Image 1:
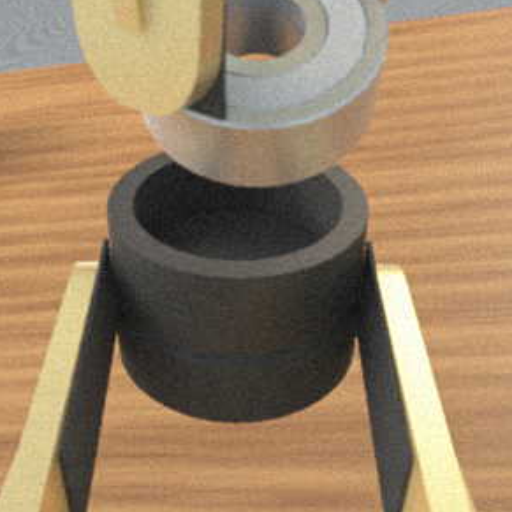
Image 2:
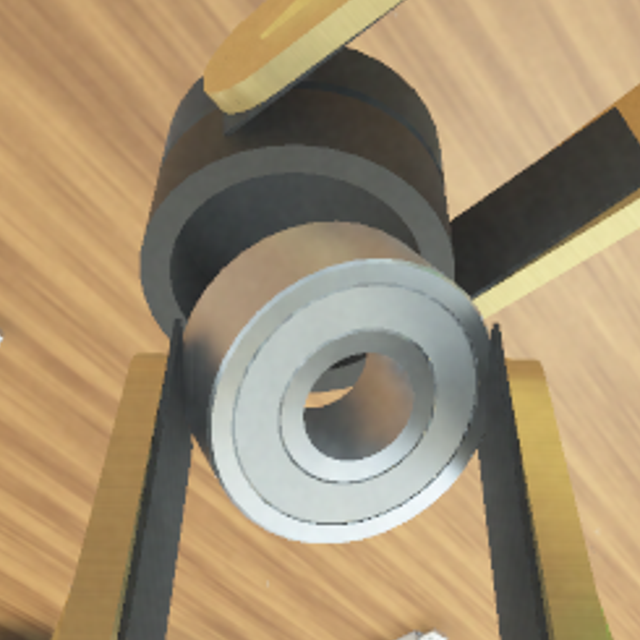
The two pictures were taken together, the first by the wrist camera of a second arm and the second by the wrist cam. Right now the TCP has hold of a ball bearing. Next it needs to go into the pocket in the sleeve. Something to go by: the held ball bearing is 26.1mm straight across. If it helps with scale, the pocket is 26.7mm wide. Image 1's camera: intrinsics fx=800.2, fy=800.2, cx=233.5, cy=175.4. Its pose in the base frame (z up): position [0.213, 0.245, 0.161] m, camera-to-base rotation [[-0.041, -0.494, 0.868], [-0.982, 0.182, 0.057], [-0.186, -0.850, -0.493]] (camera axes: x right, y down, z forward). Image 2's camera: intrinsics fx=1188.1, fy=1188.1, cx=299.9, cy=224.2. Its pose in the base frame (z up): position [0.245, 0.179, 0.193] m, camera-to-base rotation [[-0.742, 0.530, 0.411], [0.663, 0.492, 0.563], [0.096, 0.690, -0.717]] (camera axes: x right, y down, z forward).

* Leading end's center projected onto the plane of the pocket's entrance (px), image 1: (254, 220)
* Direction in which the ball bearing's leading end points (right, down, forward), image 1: [0.02, 0.55, 0.84]
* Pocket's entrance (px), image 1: (237, 199)
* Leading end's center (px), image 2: (317, 358)
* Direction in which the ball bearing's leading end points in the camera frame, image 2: [-0.34, -0.31, 0.89]
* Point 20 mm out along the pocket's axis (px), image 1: (238, 50)
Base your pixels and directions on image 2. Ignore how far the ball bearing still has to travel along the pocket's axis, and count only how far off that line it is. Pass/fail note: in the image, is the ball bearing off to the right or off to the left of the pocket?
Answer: Off to the right
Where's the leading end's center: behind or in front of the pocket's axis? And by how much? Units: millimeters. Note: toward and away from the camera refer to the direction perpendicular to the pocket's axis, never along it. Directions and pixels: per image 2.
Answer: In front, 5 mm
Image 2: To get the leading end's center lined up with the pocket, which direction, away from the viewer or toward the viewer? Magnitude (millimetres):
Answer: Away, 5 mm
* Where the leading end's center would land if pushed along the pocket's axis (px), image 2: (320, 243)
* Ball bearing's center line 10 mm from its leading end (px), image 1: (257, 24)
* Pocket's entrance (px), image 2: (296, 278)
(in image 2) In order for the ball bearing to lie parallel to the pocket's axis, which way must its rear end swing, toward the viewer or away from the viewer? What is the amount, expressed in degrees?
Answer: Away, 18 deg
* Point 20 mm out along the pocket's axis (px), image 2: (288, 415)
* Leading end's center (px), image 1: (257, 87)
